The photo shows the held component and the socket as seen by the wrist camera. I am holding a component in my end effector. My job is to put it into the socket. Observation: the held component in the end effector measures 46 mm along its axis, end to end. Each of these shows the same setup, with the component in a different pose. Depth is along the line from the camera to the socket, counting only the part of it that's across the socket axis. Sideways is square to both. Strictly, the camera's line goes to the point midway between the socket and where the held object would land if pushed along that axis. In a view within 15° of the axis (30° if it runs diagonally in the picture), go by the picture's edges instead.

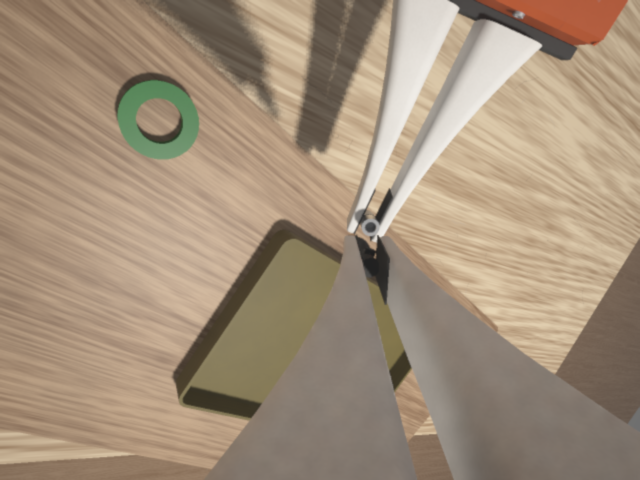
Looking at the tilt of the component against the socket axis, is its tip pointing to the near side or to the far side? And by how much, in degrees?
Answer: 0°
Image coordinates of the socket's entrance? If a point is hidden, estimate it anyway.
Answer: (370, 227)

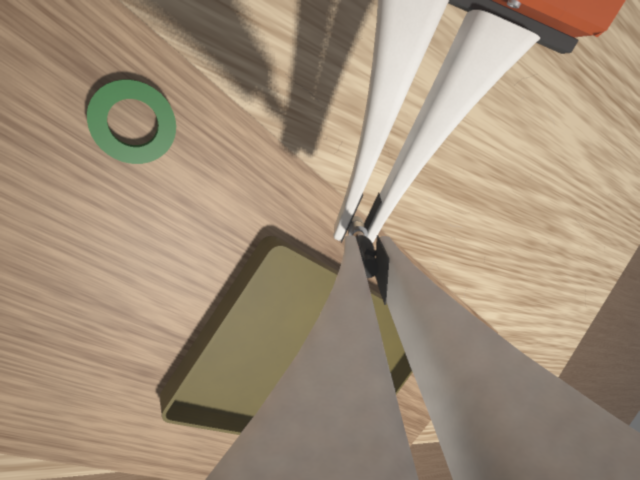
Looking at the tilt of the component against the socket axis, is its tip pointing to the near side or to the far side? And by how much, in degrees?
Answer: 0°
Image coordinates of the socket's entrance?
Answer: (358, 235)

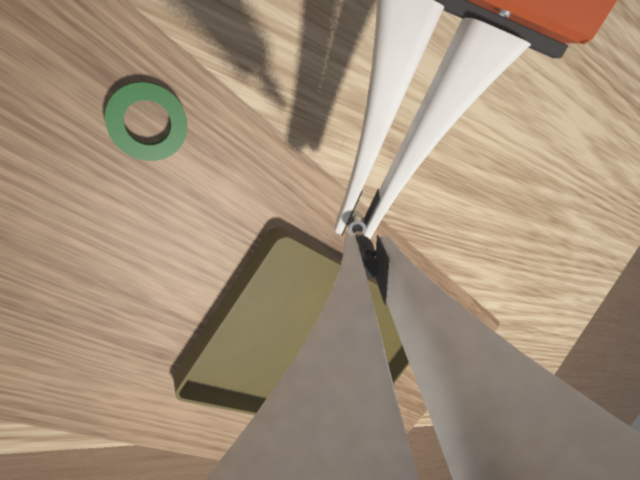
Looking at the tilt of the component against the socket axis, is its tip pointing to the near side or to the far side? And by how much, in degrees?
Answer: Far side, 2°
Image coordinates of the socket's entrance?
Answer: (357, 229)

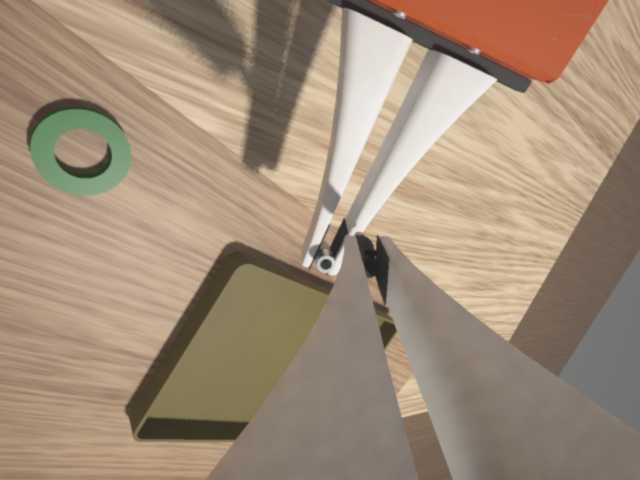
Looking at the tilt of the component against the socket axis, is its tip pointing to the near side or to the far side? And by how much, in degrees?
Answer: Far side, 7°
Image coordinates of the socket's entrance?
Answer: (326, 264)

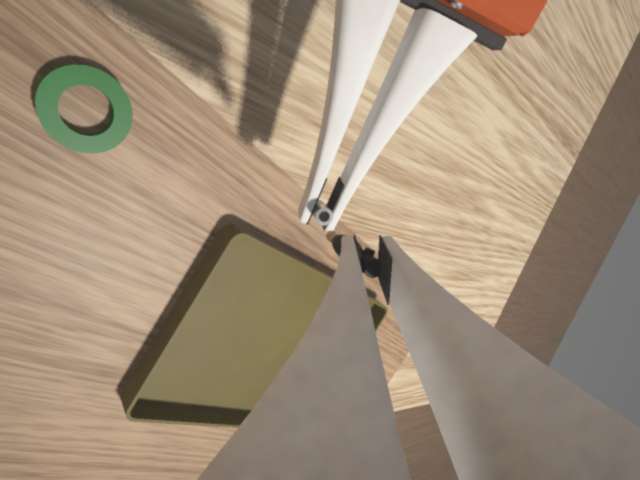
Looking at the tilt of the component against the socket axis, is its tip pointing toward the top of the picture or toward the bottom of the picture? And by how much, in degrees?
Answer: Up, 1°
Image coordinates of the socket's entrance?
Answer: (324, 216)

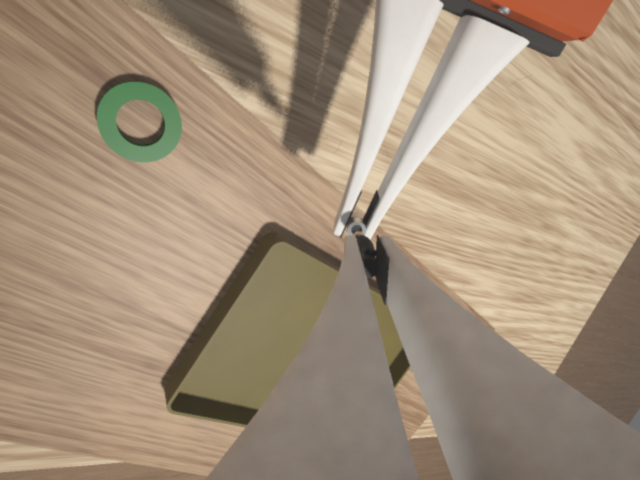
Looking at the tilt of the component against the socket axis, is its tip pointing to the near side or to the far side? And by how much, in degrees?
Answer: 0°
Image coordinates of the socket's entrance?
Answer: (356, 230)

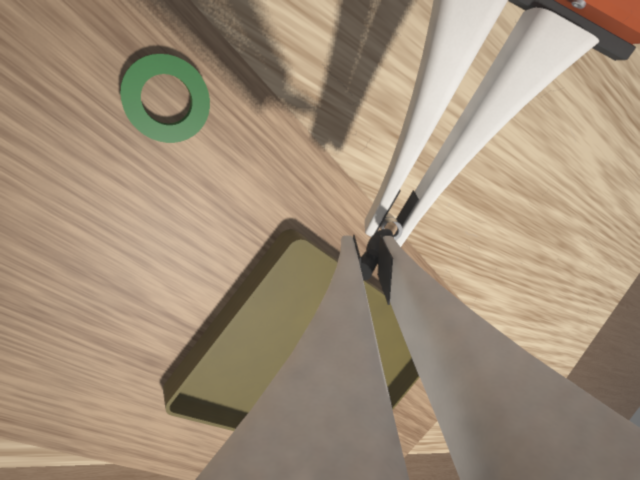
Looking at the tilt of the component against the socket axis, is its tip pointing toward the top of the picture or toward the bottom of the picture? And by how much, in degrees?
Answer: Up, 10°
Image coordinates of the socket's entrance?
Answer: (392, 231)

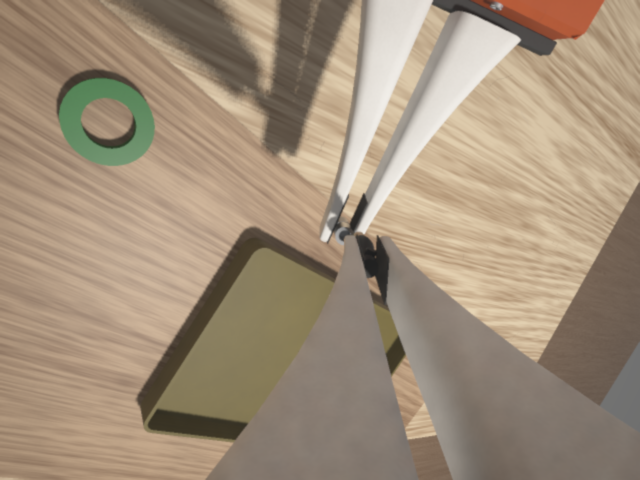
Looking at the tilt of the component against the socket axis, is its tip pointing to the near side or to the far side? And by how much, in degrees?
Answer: Far side, 2°
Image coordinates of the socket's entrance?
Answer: (344, 236)
